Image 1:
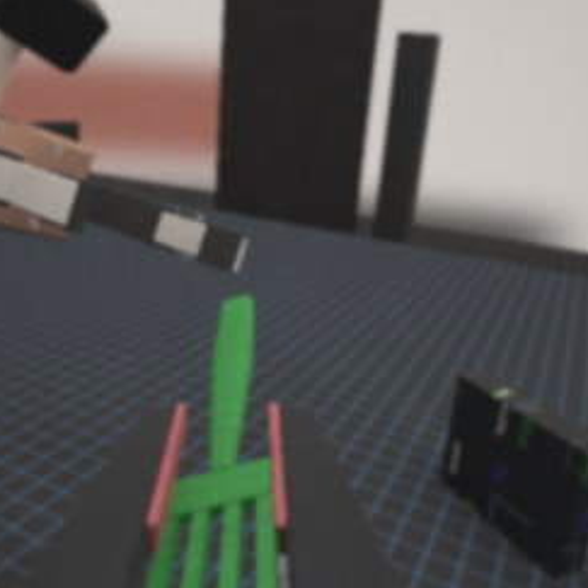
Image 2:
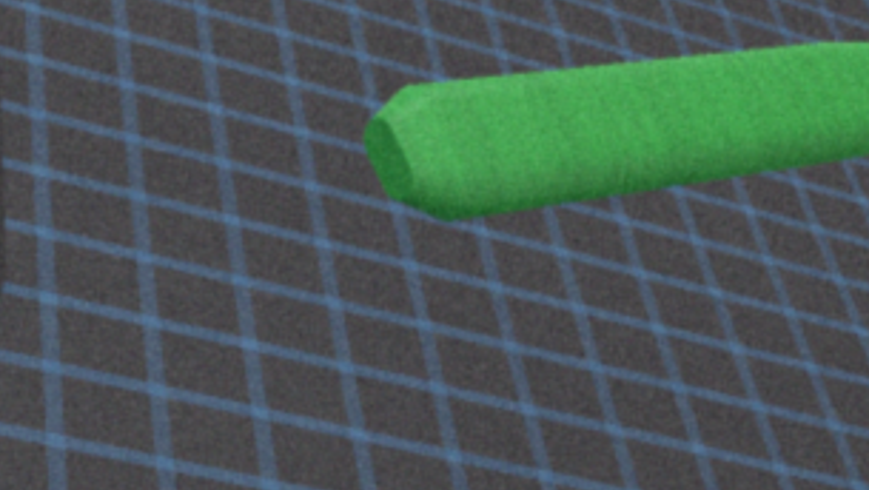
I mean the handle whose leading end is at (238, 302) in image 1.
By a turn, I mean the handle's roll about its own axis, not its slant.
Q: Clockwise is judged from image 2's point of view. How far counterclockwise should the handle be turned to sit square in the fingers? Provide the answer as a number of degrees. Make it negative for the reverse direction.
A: 16

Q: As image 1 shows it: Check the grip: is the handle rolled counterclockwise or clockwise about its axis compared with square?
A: Counterclockwise

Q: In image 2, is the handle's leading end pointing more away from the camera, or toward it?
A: Toward
